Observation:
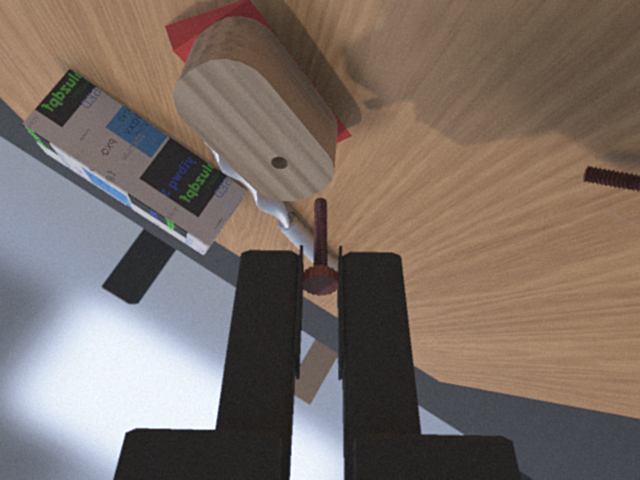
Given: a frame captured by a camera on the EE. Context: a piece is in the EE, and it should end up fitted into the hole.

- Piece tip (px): [320, 201]
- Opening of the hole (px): [279, 163]
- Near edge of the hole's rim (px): [280, 156]
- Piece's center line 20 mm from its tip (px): [320, 275]
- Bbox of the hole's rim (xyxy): [271, 156, 287, 169]
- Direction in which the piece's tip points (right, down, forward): [0.01, -0.78, 0.62]
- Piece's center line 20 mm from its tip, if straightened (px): [313, 276]
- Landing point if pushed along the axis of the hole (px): [323, 172]
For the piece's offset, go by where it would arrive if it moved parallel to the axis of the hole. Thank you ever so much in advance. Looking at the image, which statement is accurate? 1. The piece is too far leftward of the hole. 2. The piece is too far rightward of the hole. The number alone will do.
2
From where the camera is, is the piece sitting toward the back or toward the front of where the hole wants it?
back
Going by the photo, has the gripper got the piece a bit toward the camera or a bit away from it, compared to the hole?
A bit away from the camera, 0.8 mm.
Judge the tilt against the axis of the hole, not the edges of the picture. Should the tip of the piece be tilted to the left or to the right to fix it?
The tip should be tilted to the right.
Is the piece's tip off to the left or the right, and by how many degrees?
The left, 4°
